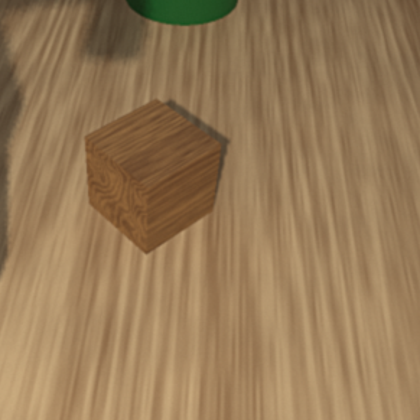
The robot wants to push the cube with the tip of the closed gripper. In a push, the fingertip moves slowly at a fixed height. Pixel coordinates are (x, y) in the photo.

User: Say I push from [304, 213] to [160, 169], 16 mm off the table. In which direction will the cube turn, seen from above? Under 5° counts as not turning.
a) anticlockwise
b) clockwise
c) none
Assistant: a
